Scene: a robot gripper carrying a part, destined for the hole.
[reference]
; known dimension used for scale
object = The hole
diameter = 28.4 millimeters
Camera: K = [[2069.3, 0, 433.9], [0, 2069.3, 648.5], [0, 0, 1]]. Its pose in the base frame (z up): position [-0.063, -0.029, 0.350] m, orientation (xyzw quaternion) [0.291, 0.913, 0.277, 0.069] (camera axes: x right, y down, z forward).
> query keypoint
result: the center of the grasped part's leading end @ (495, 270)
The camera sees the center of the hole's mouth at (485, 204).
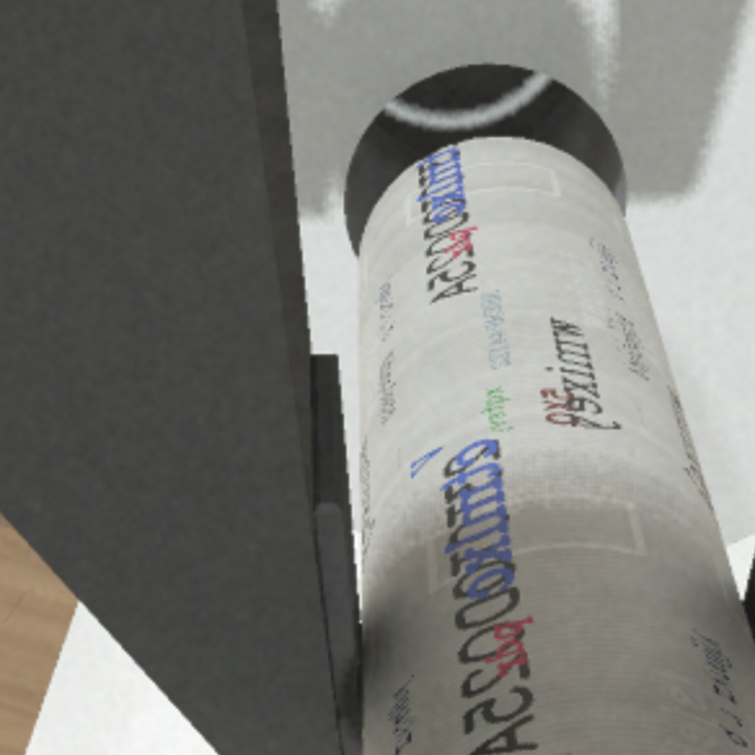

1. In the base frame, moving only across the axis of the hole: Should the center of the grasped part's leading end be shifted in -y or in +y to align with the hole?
-y

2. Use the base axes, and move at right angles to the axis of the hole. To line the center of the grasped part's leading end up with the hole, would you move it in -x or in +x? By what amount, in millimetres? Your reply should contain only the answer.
0 mm

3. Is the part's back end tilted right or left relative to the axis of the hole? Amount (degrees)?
0°

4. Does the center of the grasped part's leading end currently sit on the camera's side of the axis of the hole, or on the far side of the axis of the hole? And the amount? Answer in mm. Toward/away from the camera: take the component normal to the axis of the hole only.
far side, 1 mm

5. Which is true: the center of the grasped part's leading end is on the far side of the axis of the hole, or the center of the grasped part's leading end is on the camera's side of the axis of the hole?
far side

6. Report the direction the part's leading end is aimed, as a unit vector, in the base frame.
[0.00, 0.00, -1.00]

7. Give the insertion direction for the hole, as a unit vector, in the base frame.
[0.00, 0.00, -1.00]

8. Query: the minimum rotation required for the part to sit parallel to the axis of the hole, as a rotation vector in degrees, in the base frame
[0, 0, 0]

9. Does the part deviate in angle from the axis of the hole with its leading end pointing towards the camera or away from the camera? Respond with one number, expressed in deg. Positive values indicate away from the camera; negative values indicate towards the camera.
0
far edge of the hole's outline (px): (505, 332)
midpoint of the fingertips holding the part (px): (554, 711)
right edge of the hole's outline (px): (626, 180)
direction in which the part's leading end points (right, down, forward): [-0.04, -0.55, 0.84]
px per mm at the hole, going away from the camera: 9.5
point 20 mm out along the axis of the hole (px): (497, 284)
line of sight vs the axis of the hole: 21°
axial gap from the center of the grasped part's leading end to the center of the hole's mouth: 15 mm
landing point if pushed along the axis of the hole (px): (486, 213)
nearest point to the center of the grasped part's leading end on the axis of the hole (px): (494, 261)
